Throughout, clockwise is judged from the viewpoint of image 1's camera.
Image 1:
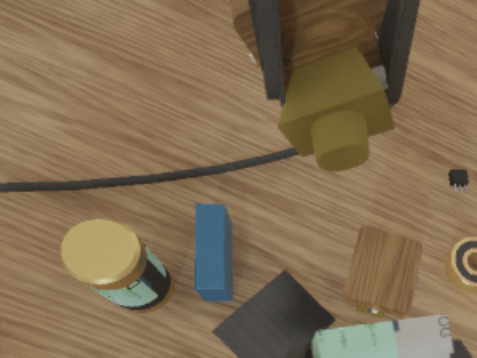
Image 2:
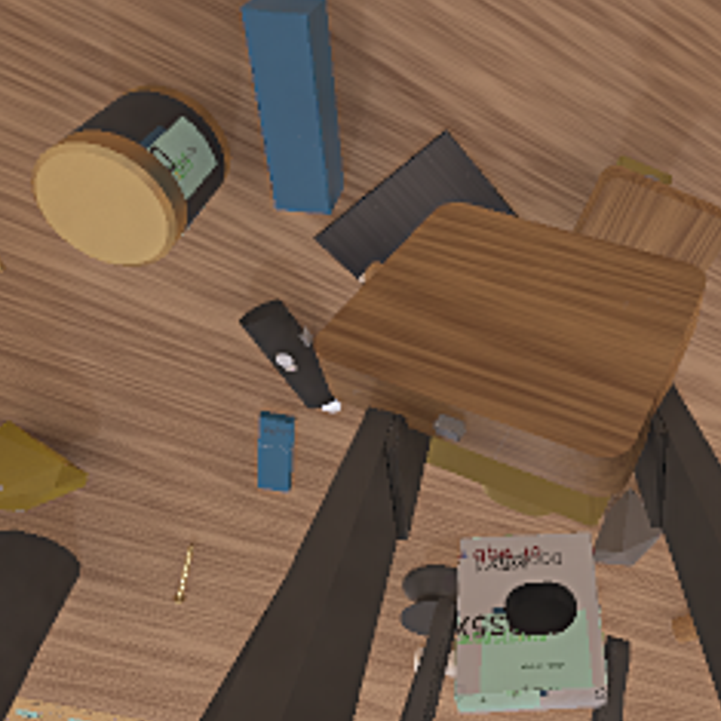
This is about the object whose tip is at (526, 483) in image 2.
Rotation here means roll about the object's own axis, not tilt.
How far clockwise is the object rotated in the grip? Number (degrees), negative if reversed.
-27
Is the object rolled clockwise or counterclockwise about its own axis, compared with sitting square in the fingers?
counterclockwise
